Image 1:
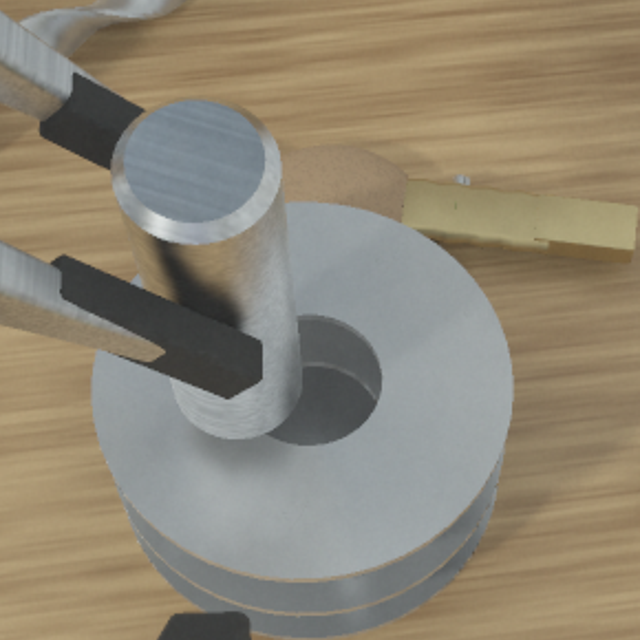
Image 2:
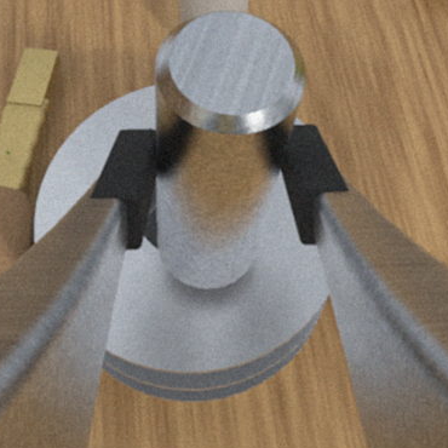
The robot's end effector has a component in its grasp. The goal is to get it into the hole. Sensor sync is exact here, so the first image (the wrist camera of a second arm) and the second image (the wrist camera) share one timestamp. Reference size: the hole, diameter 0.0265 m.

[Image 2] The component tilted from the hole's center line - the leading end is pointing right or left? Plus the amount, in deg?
3° left
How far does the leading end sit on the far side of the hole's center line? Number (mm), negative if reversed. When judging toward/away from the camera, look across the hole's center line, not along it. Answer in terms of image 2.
-12
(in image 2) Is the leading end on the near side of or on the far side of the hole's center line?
Near side
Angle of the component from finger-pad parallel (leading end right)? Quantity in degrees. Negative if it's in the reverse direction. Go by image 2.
-4
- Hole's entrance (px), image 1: [309, 379]
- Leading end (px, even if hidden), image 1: [238, 383]
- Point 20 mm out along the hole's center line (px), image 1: [304, 324]
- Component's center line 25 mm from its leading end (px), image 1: [226, 319]
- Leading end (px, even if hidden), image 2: [206, 243]
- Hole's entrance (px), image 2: [189, 206]
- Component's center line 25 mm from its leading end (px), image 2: [213, 196]
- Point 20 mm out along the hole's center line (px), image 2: [188, 168]
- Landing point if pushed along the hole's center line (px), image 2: [207, 253]
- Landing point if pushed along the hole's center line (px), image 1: [241, 400]
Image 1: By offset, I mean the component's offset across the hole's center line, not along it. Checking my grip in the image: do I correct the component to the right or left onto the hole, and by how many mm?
Right, 12 mm
